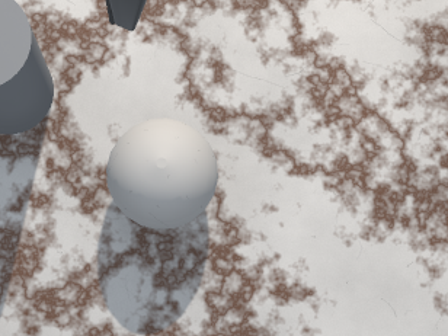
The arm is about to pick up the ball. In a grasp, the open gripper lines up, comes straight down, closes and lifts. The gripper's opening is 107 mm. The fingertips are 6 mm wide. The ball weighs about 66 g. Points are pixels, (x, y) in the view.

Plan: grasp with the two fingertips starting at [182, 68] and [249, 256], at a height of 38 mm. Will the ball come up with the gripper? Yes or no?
No
